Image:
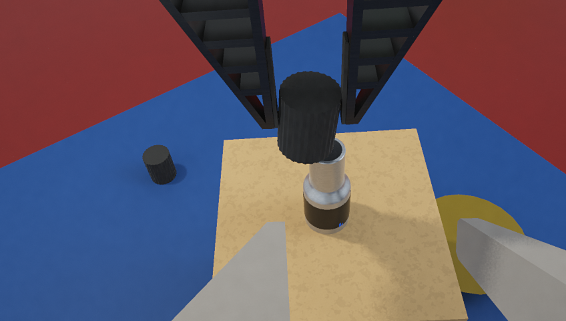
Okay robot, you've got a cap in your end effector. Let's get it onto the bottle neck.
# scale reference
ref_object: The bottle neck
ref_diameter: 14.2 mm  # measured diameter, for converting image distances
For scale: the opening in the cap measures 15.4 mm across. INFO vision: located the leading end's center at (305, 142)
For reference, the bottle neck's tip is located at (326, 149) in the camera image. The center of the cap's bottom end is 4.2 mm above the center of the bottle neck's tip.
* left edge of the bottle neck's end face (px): (308, 149)
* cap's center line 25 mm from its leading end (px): (310, 92)
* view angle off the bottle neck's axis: 41 deg
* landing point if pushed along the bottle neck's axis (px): (305, 149)
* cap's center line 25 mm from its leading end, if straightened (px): (302, 92)
